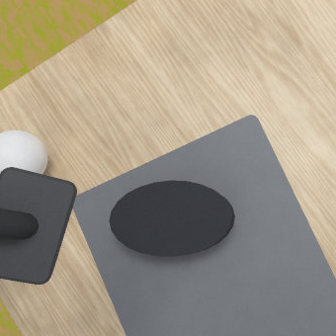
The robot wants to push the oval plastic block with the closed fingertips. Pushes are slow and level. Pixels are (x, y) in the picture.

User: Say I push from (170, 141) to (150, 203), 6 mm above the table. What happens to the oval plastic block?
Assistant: It slides, and turns counterclockwise by about 25° (seen from above).
